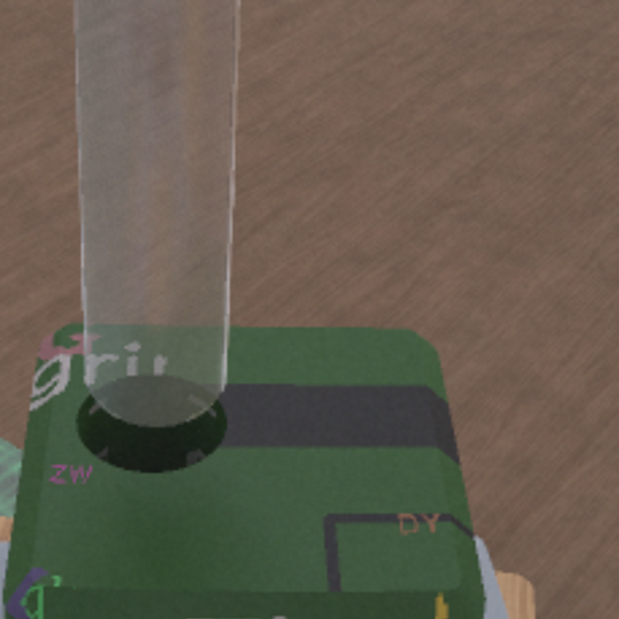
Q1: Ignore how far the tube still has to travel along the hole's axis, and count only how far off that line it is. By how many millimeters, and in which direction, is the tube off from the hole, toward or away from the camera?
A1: 5.5 mm toward the camera
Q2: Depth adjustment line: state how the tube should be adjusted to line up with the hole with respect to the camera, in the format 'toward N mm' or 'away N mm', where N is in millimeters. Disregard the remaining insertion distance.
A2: away 5.5 mm
